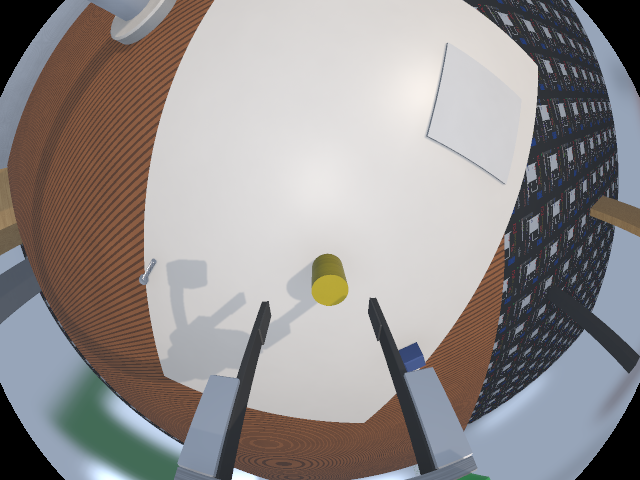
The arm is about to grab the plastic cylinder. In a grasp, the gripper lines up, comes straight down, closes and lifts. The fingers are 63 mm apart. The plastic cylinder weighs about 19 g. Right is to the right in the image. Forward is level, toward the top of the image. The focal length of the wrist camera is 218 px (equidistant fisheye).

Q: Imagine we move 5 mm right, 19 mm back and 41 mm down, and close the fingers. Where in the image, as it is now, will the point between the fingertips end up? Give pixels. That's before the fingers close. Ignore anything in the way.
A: (324, 296)

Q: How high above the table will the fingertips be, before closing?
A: 19 mm

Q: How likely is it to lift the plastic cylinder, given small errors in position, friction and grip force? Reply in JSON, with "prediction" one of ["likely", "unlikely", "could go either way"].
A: {"prediction": "unlikely"}
